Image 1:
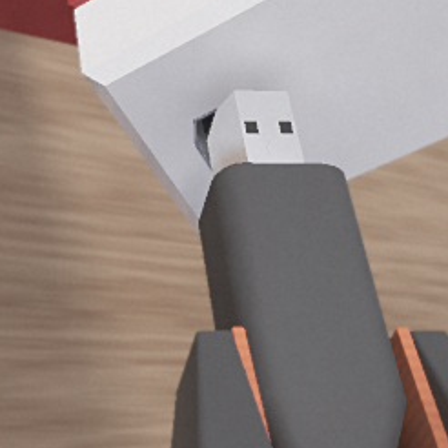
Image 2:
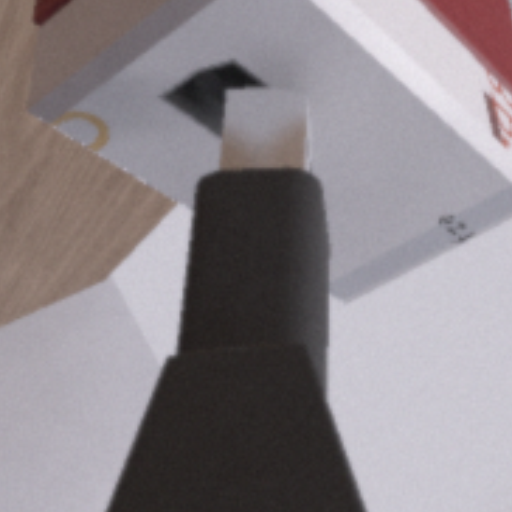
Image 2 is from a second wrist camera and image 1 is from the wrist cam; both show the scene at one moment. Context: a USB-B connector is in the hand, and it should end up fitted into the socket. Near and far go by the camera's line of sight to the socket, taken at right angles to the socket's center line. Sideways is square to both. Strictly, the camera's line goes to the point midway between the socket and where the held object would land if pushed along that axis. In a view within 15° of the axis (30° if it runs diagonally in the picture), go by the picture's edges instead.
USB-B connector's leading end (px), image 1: [251, 114]
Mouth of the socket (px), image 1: [235, 131]
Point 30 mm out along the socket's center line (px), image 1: [288, 335]
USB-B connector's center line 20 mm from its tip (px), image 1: [281, 259]
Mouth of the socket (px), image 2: [225, 100]
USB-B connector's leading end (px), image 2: [272, 116]
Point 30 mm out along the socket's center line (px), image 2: [229, 366]
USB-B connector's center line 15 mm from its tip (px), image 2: [264, 240]
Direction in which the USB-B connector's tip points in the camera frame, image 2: [-0.03, -0.82, 0.57]
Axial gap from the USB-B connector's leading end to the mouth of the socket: 0.0026 m
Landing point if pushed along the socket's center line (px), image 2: [271, 97]
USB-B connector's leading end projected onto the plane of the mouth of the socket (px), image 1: [246, 99]
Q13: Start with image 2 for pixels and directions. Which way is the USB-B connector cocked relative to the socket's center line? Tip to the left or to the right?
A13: Right
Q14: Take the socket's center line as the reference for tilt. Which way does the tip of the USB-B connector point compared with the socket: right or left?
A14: Right
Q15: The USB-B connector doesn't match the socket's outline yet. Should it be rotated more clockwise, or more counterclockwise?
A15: It should be rotated more counterclockwise.
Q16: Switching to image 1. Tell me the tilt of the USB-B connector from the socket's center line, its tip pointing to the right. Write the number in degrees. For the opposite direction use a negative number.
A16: +2.3
